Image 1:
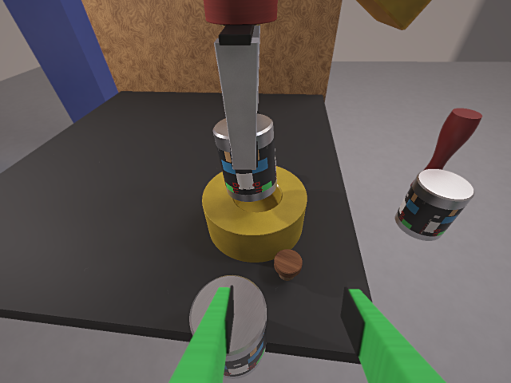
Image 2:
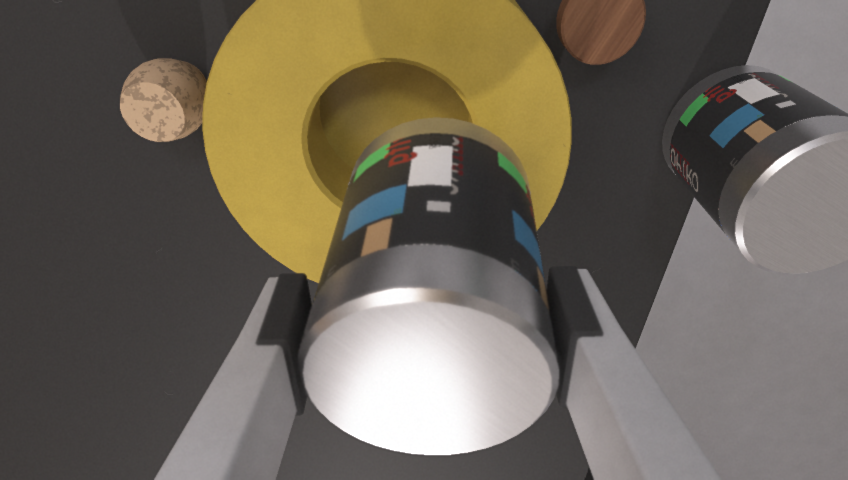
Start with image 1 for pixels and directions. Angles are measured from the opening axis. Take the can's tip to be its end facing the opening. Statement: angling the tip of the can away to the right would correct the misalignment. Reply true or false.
false
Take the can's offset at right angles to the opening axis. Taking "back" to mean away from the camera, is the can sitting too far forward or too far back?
too far forward
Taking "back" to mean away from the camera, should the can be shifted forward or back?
back
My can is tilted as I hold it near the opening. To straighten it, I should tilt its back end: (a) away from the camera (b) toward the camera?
b
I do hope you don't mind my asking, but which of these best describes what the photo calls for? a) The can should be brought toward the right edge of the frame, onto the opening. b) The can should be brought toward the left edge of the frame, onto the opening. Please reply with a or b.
a
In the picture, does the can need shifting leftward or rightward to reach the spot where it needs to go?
It needs shifting rightward.
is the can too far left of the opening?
yes
